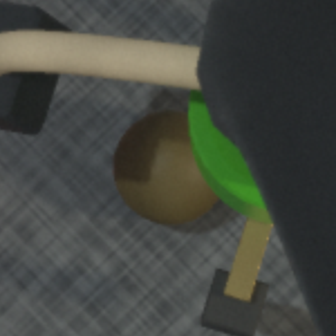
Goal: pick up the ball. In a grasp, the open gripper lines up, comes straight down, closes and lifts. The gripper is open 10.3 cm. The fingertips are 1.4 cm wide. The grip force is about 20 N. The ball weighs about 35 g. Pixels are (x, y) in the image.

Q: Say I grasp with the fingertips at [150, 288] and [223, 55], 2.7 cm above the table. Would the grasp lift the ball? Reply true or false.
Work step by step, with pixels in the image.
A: Way in: clear.
The fingers overlap it by 2.1 cm from their tips.
Width at the pads: 4.7 cm
Once gripped, the pads press on it about 10° from head-on.
Weight: about 35 g
Center of mass: [170, 167], 0.7 cm horizontally from the middle of where it's gripped
The pads can hold that.
Answer: true
